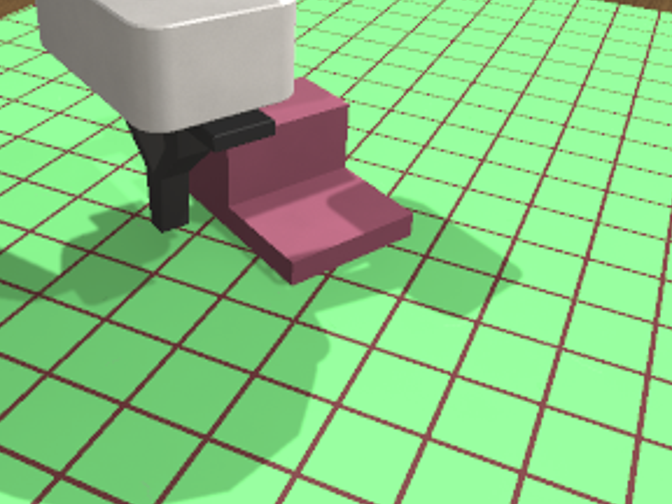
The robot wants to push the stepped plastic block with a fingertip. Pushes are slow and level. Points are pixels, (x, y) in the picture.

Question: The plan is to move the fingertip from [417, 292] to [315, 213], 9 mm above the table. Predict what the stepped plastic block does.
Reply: It slides along with almost no turn.

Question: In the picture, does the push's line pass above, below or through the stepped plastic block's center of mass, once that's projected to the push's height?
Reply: Through it

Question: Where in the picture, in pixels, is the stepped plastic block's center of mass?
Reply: [281, 166]

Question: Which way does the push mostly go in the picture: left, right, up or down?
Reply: left
